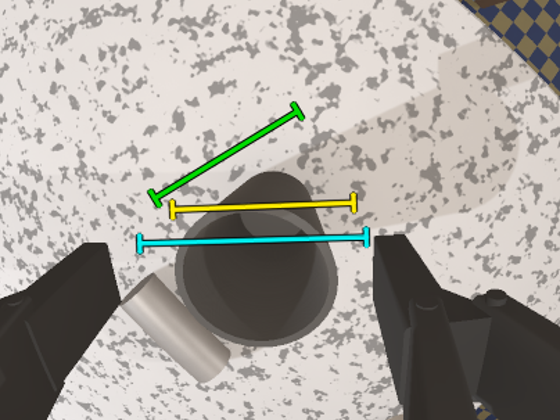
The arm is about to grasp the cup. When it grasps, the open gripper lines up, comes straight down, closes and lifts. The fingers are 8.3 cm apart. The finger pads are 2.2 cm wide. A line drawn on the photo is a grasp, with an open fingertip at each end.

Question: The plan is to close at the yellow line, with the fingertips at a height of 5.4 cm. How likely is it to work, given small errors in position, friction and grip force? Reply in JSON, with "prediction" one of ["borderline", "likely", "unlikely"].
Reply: {"prediction": "likely"}
